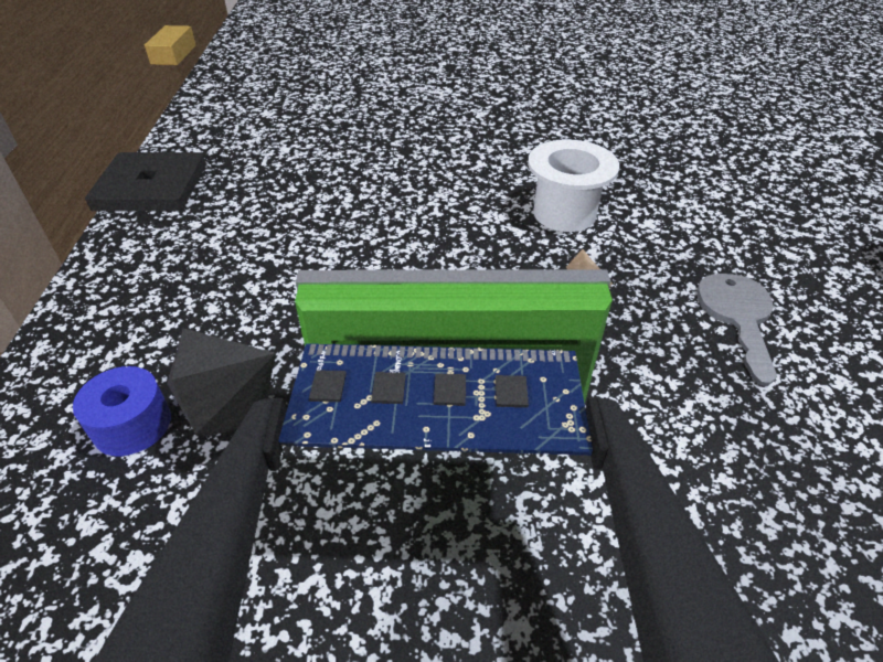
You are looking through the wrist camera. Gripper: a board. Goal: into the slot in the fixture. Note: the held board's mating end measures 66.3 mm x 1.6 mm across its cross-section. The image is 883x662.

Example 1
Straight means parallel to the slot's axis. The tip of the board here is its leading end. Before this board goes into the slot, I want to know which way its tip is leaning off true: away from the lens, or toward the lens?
Away from the lens

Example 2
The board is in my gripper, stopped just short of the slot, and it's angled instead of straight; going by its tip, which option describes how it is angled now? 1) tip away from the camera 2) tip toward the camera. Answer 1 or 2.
1

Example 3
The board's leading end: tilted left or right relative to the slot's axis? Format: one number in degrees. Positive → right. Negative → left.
2

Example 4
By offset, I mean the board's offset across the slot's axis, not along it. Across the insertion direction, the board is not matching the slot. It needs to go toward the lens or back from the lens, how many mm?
Back from the lens, 9 mm.
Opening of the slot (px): (456, 343)
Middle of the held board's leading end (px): (439, 348)
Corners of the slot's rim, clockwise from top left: (335, 341), (576, 340), (575, 345), (336, 346)
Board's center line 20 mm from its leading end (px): (436, 411)
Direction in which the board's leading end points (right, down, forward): [0.03, -0.68, 0.73]
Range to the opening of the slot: 16.7 cm
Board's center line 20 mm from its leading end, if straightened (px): (440, 413)
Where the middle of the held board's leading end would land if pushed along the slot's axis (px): (439, 318)
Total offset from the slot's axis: 10 mm
